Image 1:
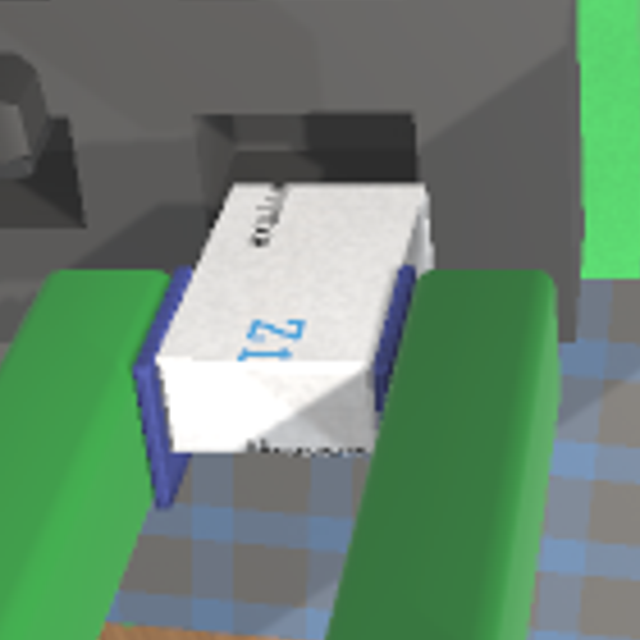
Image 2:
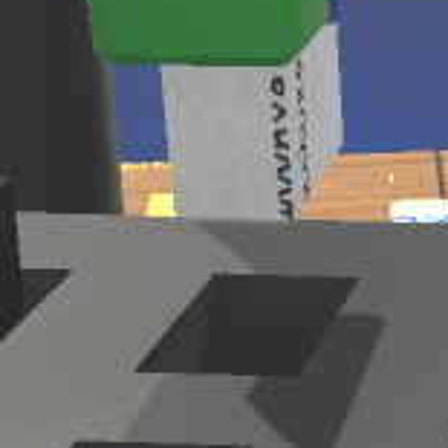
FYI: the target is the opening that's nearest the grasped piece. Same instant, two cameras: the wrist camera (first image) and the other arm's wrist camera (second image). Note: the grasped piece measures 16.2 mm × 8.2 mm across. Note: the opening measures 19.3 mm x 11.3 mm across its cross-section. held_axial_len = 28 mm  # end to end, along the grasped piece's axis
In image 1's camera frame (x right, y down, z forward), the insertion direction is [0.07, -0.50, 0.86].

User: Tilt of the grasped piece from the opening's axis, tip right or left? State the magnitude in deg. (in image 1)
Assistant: Right, 2.2°
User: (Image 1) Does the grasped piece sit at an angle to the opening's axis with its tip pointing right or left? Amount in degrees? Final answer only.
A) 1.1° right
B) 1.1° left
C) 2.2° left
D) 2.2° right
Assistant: D
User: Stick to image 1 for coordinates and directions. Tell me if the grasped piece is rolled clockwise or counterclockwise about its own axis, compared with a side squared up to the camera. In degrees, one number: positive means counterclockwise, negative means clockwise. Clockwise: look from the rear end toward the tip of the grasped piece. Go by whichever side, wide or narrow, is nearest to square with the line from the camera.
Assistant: 22.6
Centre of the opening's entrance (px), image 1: [308, 171]
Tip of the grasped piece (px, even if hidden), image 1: [334, 225]
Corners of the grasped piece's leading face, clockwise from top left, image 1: [242, 188], [420, 188], [427, 262], [252, 261]
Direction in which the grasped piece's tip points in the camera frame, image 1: [0.11, -0.51, 0.85]
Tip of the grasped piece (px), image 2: [263, 185]
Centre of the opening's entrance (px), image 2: [253, 321]
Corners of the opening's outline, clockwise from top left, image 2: [214, 273], [360, 277], [298, 377], [132, 372]
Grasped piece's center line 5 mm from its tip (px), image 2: [258, 119]
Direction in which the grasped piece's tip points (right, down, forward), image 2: [0.00, 0.93, 0.36]
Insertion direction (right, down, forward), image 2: [0.00, 0.95, 0.32]
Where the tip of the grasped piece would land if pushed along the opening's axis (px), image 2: [271, 304]
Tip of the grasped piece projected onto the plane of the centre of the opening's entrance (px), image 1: [348, 174]
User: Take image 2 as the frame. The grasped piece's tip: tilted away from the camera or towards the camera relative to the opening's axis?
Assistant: Away
